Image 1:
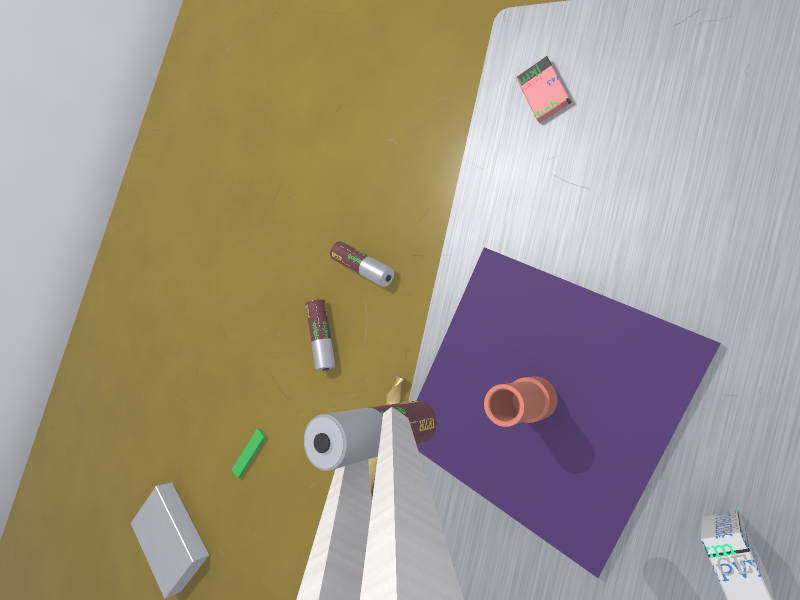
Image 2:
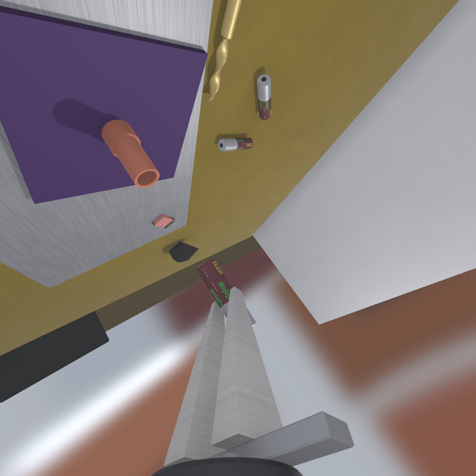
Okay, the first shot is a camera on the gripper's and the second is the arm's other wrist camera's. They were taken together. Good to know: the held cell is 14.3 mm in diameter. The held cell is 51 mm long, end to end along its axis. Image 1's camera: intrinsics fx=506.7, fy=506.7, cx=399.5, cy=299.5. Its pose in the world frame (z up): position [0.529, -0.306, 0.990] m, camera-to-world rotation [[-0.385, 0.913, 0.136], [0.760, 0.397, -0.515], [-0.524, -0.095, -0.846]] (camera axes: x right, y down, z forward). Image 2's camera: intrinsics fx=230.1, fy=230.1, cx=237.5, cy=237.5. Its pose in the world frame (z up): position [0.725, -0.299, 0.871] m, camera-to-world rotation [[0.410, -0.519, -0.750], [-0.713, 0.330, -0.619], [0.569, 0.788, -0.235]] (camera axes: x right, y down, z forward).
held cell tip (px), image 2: (205, 264)
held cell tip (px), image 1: (418, 421)
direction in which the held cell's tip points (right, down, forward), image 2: [-0.57, -0.79, 0.23]
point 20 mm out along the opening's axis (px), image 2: (160, 198)
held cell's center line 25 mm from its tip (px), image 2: (225, 295)
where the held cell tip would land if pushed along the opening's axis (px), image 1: (502, 403)
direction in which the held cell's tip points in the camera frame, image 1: [0.52, 0.10, 0.85]
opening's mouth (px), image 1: (503, 405)
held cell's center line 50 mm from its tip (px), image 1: (323, 442)
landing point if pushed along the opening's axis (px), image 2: (148, 179)
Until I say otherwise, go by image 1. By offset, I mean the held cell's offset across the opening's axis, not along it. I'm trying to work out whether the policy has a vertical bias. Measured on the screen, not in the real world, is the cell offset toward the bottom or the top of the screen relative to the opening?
Top
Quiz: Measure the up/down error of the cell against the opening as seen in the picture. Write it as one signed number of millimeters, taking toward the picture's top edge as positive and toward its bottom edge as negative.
+1.0 mm
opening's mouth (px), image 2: (147, 178)
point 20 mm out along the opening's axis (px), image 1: (487, 409)
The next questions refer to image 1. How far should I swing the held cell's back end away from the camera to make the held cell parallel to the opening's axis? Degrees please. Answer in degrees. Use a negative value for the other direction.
0
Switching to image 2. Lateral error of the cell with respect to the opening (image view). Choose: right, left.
Right
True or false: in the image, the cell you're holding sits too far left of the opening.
False
